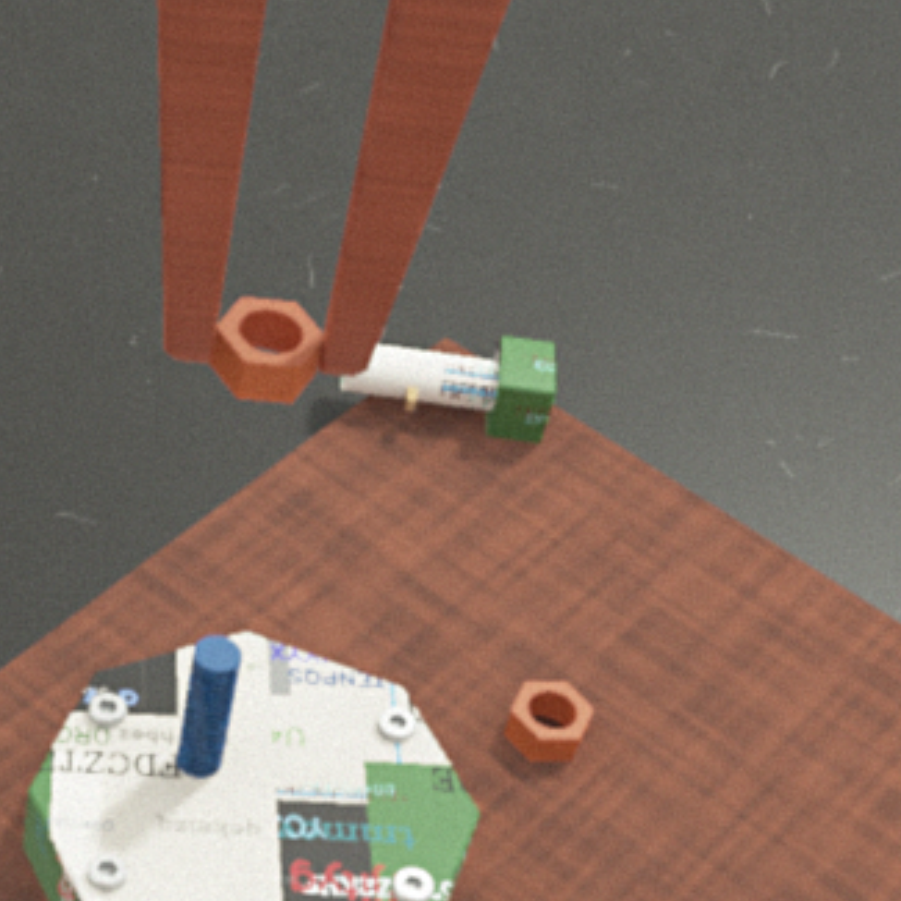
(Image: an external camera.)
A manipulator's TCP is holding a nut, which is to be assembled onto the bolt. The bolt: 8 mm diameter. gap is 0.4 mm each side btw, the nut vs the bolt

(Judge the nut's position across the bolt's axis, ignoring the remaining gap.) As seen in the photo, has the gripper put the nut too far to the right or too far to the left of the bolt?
It has put it too far to the left.
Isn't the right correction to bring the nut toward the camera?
No
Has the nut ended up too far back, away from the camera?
No
